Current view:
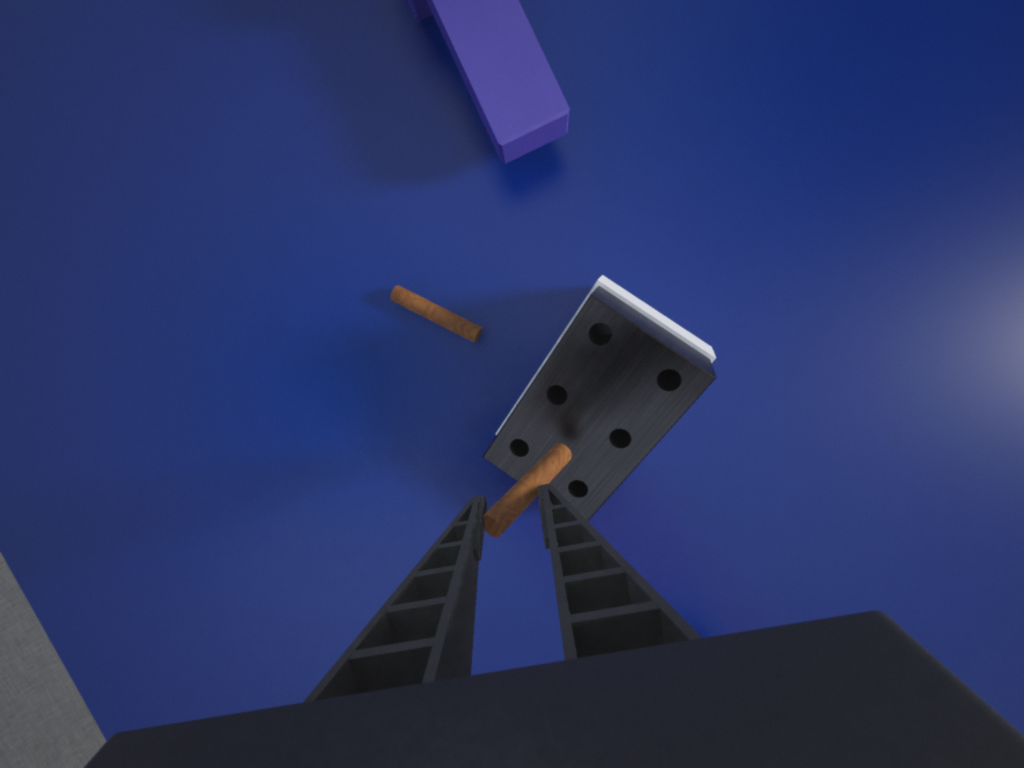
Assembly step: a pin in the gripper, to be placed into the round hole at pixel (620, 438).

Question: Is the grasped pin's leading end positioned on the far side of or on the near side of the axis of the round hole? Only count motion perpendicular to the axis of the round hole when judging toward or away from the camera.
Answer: Far side
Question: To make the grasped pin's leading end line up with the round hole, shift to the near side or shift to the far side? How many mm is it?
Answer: Near side, 9.1 mm
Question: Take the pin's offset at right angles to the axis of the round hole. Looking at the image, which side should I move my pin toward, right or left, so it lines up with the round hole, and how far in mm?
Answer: Right, 20.5 mm
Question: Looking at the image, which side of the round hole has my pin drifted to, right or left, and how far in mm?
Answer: Left, 20.5 mm
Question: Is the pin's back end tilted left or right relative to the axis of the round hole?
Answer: Left
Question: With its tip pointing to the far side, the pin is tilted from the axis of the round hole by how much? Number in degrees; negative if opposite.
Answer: -11
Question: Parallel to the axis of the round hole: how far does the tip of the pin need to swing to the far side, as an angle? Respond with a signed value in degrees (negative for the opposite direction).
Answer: +11
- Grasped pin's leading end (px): [562, 452]
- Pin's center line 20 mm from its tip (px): [536, 479]
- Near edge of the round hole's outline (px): [623, 429]
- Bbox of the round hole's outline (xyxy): [609, 428, 631, 448]
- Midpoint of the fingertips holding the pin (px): [511, 495]
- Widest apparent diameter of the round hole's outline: 22 px
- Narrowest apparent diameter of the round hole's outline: 19 px
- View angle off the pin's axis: 44 degrees
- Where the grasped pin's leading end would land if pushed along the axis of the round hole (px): [566, 442]
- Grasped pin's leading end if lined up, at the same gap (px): [618, 449]
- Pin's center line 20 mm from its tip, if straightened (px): [551, 477]
